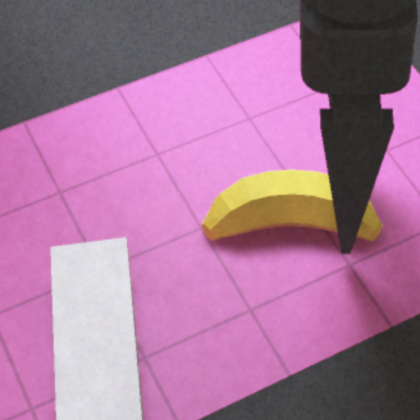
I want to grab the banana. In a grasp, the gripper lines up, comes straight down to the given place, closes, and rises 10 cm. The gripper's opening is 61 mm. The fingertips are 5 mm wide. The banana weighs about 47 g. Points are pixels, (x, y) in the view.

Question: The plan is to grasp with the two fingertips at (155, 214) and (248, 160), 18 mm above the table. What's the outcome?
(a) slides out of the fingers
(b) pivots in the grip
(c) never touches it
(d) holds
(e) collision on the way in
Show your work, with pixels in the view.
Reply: Way in: clear.
Between the pads: nothing. They close 7 mm to the side of it.
Answer: c
